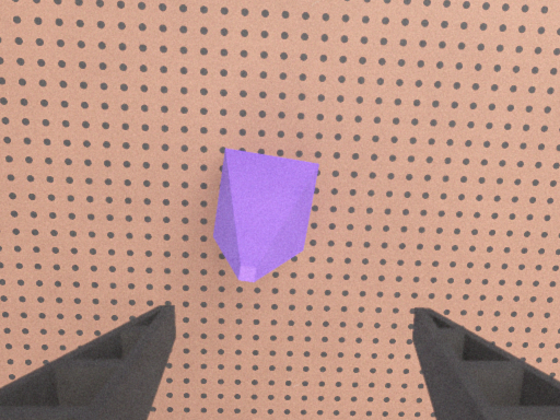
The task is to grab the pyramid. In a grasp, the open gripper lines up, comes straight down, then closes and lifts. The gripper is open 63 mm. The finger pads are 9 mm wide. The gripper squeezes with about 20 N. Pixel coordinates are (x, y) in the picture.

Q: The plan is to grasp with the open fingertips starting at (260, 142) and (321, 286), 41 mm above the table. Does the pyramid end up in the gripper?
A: No
